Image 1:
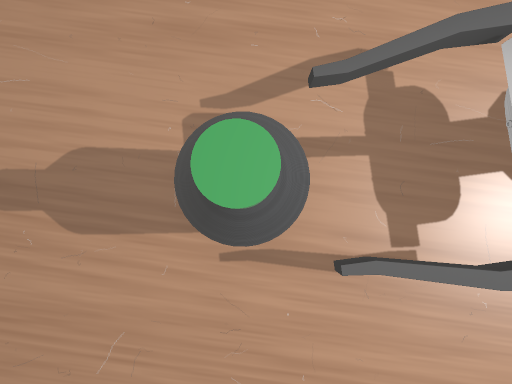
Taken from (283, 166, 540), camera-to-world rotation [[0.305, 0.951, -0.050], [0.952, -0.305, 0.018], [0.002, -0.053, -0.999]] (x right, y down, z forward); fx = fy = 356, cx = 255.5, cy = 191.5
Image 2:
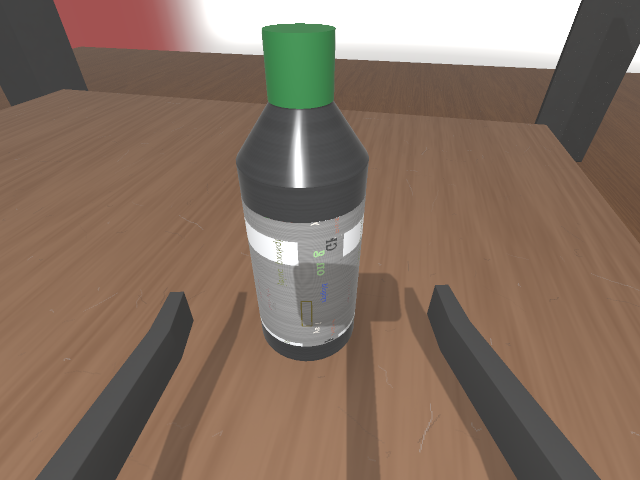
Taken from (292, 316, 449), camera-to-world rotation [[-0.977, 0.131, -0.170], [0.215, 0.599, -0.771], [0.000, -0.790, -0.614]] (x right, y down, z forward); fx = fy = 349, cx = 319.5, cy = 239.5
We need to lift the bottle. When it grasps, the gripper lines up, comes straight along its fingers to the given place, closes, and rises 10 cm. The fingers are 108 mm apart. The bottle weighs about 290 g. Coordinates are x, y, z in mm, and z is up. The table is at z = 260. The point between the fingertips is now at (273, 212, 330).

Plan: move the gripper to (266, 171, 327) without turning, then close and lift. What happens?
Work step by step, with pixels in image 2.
Open fingertips: (211, 251) and (408, 247)
Their height above the table: 67 mm
Way in: clear.
The fingers overlap it by 25 mm from their tips.
Width at the pads: 59 mm
Once gripped, the pads press on it about 10° from head-on.
Weight: about 290 g
Center of mass: (305, 238)
The pads can hold that.
Answer: It's held firmly, and lifts cleanly.

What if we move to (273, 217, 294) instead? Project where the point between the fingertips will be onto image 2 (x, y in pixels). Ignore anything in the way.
(314, 359)

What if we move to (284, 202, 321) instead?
(285, 305)

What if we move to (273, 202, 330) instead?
(307, 287)

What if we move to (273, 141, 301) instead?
(290, 254)
